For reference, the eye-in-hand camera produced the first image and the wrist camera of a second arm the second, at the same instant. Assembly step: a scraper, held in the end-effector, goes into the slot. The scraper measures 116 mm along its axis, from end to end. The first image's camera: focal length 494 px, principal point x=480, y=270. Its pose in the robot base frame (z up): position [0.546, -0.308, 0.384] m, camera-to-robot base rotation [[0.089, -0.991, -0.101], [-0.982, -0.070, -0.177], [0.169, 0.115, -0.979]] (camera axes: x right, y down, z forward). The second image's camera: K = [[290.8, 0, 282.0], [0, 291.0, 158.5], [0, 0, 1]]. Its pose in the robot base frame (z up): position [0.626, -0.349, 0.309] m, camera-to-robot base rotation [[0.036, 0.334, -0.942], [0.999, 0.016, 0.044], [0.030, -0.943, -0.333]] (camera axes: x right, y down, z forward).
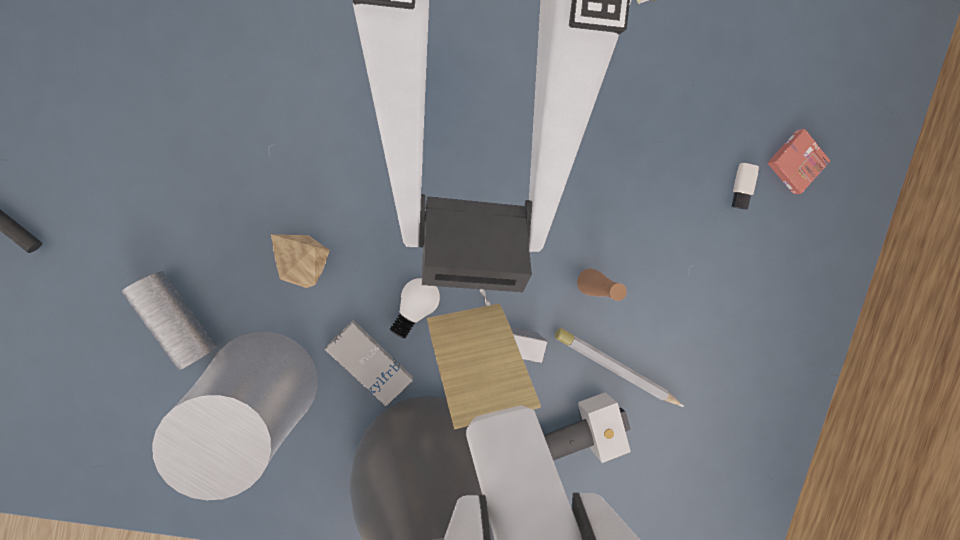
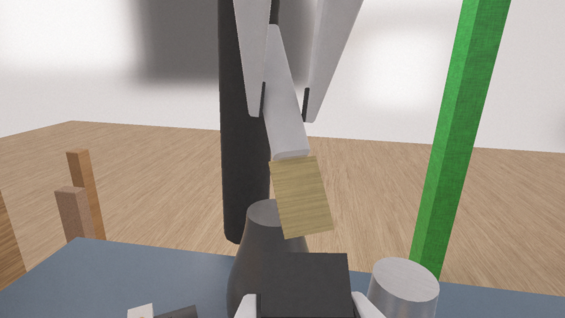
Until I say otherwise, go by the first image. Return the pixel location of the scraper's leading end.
x=463, y=311
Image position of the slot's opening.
x=476, y=279
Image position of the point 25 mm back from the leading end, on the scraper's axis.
x=486, y=381
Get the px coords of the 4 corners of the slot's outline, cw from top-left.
x=435, y=273, x=517, y=279, x=514, y=285, x=434, y=279
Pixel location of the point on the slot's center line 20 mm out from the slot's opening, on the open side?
x=477, y=337
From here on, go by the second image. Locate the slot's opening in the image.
x=303, y=255
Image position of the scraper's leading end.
x=310, y=234
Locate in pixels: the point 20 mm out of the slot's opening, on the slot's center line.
x=302, y=209
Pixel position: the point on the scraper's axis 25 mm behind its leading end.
x=297, y=180
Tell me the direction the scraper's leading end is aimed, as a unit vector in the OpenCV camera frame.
[0.20, 0.92, -0.33]
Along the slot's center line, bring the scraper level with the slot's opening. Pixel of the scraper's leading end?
x=311, y=257
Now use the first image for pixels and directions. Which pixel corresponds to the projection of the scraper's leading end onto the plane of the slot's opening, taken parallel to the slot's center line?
x=463, y=284
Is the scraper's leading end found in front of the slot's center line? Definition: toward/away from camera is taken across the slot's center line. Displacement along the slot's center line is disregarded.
no
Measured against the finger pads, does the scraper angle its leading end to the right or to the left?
left
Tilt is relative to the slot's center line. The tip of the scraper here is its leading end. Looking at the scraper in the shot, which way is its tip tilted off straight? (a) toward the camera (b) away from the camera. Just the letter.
b
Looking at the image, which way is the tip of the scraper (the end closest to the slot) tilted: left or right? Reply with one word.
left
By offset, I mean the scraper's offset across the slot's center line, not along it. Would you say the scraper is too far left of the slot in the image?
Yes
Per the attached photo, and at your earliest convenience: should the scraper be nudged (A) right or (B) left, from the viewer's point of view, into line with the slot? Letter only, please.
A
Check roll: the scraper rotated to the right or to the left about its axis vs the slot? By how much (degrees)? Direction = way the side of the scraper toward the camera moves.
7.1 degrees left
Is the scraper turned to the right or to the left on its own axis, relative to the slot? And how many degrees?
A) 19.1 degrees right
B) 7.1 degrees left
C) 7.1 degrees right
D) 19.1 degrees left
B
